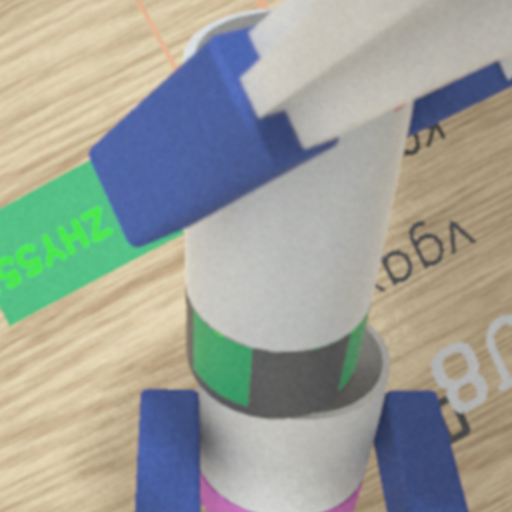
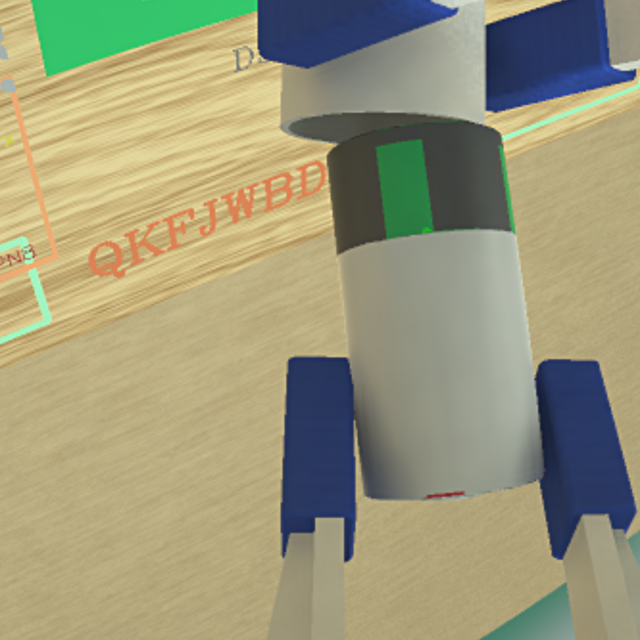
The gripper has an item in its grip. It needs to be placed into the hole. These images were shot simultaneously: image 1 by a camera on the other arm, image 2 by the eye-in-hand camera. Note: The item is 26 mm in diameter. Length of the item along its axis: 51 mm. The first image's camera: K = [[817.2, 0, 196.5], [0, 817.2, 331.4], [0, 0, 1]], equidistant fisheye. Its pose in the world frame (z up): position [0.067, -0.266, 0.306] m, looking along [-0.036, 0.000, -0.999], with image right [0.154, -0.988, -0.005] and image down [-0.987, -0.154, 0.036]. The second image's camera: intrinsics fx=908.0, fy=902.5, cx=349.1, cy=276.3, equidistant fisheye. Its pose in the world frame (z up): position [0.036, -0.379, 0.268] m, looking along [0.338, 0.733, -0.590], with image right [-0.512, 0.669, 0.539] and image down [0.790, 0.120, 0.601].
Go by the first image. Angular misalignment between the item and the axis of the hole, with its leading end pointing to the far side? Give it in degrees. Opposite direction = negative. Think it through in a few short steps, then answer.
If it were straight, the item would be seen about 50° from end-on
It's seen about 40° from end-on
Its rear end leans 50 - 40 = 10° to the near side, so its leading end points to the far side
So: +10
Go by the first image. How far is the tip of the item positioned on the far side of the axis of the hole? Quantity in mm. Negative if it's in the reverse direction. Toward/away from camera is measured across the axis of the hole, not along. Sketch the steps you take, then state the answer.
The first image: leading end at (272, 351), hole at (295, 351)
The second image: leading end at (414, 146), hole at (382, 130)
Let g be the gap along the axis, d the offset away from the first image's camera, and s the offset to the right in the first image
s ≈ -3.6 mm
In the first image it looks -0.4 mm out along the axis: 0.77 g + 0.64 d + 0.01 s = -0.4
In the second image it looks 4.7 mm across the axis (right is positive): -0.8 d - 0.6 s = 4.7
Solving: g = 2.2 mm, d = -3.2 mm
So: -3.2
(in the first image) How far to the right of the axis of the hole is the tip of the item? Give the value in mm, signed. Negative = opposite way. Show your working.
Leading end at (272, 351), hole at (295, 351)
Gap along the axis ≈ 2.1 mm
Pushed straight in, it lands at (270, 361)
Its miss has a component of 23.6 px left
Scale that way ≈ 6.46 px/mm
Offset = 23.6 / 6.46 = 3.7 mm
So: -3.7
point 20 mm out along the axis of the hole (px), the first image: (309, 243)
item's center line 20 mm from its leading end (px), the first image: (282, 254)
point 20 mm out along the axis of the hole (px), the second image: (379, 266)
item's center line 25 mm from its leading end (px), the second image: (434, 314)
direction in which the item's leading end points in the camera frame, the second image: [-0.11, -0.99, 0.12]
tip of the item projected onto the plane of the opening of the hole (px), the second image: (414, 132)
